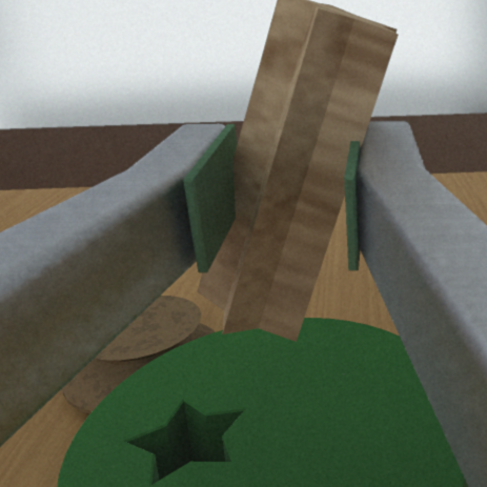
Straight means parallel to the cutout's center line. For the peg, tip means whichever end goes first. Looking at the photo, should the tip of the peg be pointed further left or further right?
It should be pointed further right.
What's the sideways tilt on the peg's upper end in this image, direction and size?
Right, 19°
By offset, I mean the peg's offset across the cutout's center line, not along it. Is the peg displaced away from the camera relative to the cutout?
No
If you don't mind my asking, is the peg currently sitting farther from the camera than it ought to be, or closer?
closer
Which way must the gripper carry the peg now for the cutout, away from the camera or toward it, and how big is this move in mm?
Away from the camera, 6.8 mm.
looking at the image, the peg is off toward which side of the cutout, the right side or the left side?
the right side
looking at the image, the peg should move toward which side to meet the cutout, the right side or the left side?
the left side
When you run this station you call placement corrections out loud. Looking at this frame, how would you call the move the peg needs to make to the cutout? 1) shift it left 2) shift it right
1
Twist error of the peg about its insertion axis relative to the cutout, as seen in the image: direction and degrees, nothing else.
clockwise 4°
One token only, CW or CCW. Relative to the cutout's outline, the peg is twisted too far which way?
CW
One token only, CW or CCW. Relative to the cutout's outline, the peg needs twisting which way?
CCW
